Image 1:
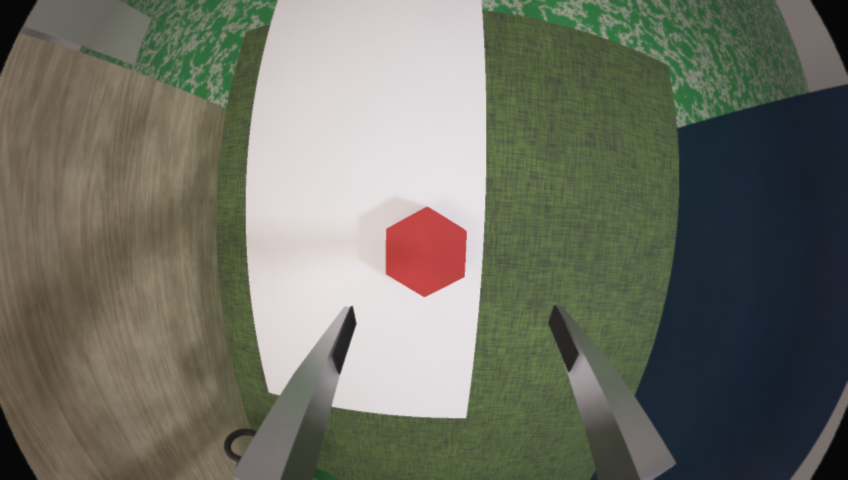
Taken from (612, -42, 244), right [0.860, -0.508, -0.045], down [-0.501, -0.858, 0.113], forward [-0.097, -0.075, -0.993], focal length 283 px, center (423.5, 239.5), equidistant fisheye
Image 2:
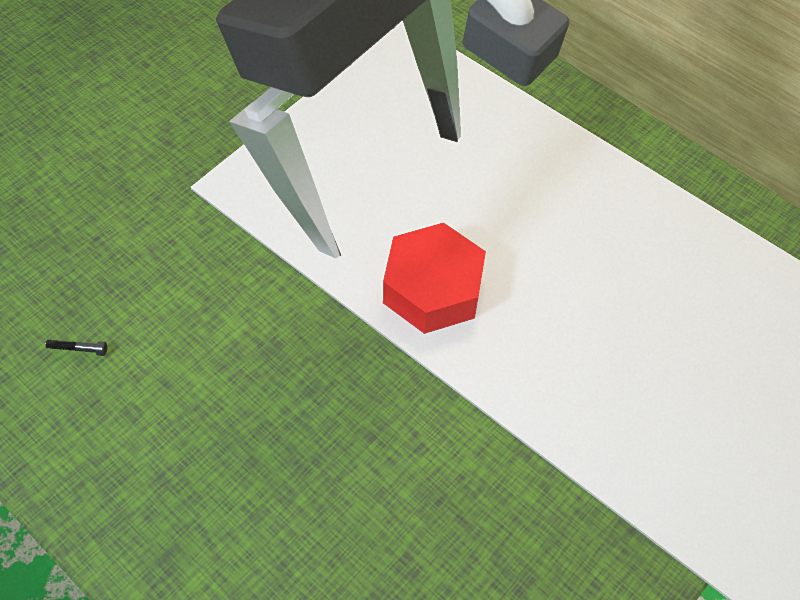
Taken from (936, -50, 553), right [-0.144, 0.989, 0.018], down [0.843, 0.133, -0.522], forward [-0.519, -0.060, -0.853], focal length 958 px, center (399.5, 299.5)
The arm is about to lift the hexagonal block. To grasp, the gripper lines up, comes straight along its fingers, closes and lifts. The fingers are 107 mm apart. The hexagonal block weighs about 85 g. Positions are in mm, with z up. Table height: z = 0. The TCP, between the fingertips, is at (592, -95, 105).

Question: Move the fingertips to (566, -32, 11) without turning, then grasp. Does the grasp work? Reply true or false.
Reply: false
